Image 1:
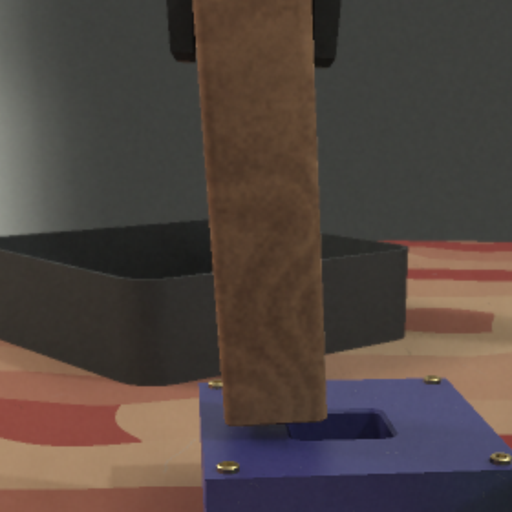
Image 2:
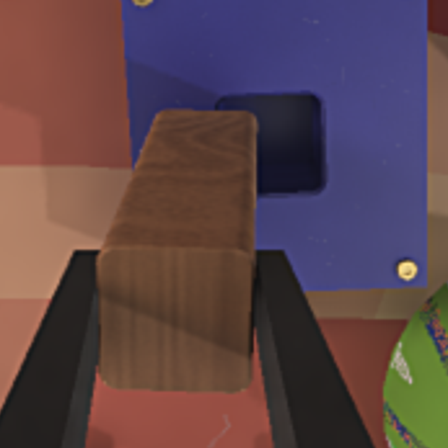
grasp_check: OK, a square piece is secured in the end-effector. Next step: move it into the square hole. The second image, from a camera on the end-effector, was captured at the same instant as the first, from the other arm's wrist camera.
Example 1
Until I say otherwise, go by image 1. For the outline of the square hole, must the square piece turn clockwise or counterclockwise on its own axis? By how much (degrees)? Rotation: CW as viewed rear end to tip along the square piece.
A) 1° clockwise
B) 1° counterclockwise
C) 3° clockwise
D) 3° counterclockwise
D
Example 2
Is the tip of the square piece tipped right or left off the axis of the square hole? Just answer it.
right
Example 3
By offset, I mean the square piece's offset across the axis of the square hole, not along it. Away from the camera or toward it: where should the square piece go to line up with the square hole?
Away from it
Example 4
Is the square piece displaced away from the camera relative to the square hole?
No
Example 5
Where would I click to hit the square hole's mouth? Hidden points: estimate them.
(338, 423)
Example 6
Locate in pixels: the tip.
(275, 410)
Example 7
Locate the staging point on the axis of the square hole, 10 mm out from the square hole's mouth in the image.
(339, 387)
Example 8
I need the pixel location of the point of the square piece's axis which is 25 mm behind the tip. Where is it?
(269, 316)
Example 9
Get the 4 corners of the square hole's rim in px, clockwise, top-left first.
(284, 411), (378, 408), (396, 437), (293, 440)
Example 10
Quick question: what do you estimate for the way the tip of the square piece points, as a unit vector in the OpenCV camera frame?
[0.04, 0.92, 0.39]
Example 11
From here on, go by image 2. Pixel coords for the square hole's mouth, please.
(271, 145)
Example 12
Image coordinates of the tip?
(205, 159)
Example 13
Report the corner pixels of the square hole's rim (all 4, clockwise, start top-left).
(217, 98), (321, 93), (323, 192), (222, 196)
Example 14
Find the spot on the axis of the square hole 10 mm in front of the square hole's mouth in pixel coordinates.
(273, 155)
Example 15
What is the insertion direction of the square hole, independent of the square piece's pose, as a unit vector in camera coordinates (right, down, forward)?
[0.03, -0.23, 0.97]
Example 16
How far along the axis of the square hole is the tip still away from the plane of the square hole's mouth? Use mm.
4.6 mm
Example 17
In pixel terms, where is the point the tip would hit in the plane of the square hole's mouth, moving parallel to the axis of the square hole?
(205, 154)
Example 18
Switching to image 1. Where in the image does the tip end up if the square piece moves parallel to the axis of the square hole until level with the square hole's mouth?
(275, 427)
